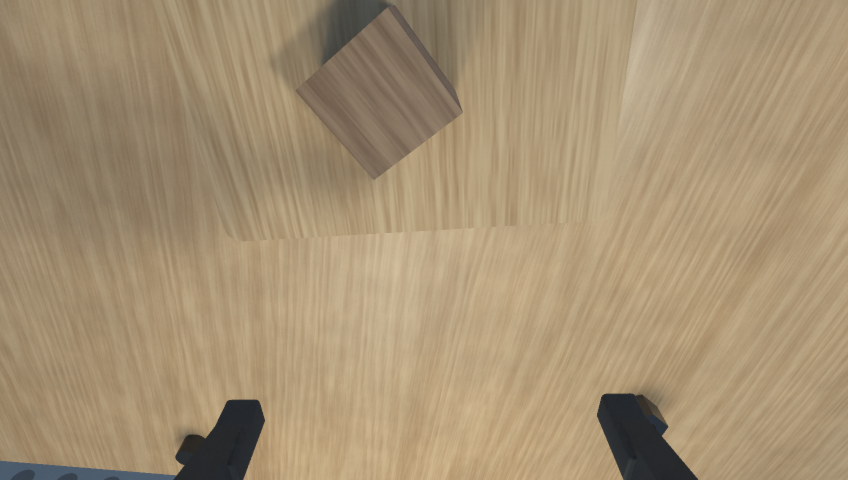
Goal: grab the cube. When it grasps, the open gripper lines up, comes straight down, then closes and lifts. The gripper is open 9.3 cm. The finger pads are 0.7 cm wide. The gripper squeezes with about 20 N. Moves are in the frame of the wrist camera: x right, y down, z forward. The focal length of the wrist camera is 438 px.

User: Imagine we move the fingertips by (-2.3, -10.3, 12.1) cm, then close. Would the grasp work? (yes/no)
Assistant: no

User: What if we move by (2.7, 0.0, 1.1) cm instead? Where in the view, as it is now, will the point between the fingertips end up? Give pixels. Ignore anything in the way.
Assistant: (518, 393)

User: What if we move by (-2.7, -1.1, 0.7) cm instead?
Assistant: (338, 359)
